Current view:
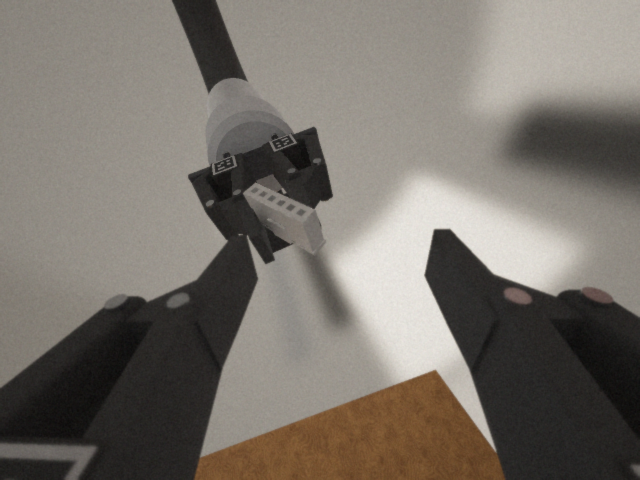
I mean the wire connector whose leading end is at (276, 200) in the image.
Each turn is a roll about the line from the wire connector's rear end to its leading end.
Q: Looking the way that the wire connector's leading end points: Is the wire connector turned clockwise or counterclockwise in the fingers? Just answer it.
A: clockwise

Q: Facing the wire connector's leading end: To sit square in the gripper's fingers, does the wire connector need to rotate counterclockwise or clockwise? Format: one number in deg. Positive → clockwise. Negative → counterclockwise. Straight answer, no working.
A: 30

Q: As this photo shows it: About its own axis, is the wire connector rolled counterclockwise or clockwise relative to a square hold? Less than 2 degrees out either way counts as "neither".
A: counterclockwise

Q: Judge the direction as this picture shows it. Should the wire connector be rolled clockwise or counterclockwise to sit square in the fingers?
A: clockwise
